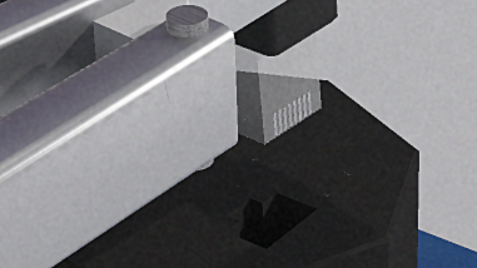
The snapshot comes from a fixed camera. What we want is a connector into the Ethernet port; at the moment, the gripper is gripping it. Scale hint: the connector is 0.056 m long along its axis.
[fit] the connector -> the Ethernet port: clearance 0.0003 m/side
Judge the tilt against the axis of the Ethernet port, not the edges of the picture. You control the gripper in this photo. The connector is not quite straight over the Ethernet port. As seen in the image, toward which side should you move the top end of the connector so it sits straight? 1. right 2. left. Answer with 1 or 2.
1
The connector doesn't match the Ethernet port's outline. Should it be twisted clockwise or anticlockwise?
anticlockwise
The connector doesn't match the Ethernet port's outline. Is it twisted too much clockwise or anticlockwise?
clockwise
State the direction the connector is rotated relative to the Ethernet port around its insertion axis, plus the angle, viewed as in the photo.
clockwise, 6°
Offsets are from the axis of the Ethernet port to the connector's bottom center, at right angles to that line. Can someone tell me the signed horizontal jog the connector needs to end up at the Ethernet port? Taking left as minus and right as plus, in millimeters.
-0.8 mm
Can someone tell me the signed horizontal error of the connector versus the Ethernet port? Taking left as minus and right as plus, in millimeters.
+0.8 mm
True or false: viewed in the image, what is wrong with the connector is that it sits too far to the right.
True
